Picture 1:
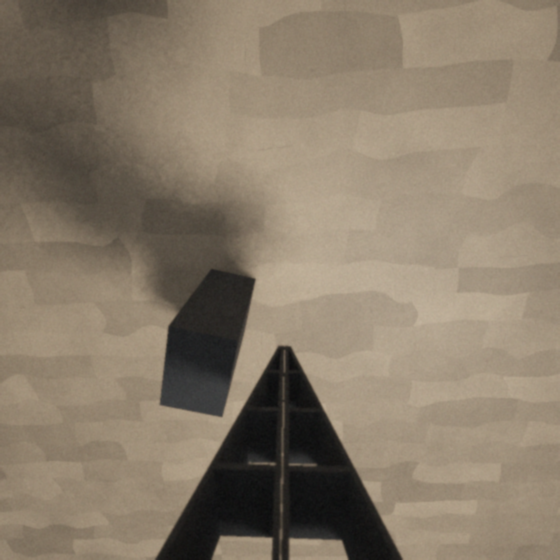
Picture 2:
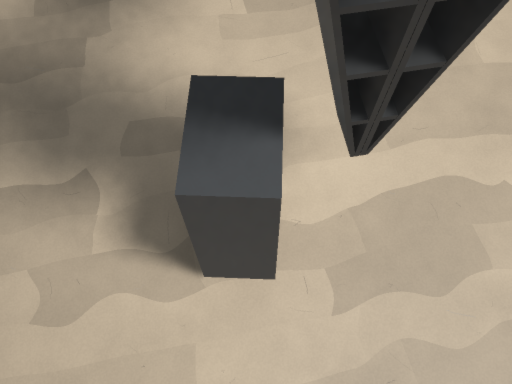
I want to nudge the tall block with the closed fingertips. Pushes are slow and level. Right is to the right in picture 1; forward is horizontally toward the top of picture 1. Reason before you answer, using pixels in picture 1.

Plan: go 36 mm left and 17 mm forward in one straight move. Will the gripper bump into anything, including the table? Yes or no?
Path of the gripper's tip: [284, 360] to [205, 328]
Height above the table: 63 mm to 63 mm
After 16 mm, a finger hits the tall block at [237, 343].
Answer: Yes
